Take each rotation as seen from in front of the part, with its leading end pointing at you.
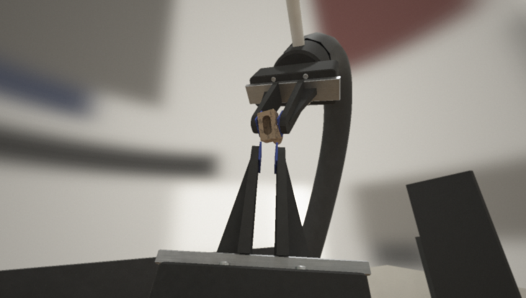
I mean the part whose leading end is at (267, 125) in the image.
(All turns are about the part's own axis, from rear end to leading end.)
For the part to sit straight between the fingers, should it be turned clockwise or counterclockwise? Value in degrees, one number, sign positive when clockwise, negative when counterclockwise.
13

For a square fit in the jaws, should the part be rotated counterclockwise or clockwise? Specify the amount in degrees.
13° clockwise

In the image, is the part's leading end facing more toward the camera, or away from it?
Toward
